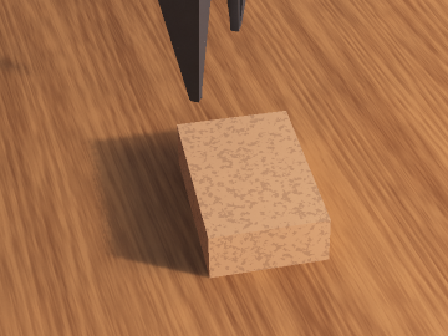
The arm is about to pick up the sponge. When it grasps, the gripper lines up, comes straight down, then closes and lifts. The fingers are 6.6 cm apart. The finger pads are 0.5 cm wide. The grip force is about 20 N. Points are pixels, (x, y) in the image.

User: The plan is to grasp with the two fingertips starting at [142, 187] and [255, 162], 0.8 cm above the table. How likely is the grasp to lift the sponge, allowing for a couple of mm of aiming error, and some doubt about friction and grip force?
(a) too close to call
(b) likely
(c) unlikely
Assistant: c
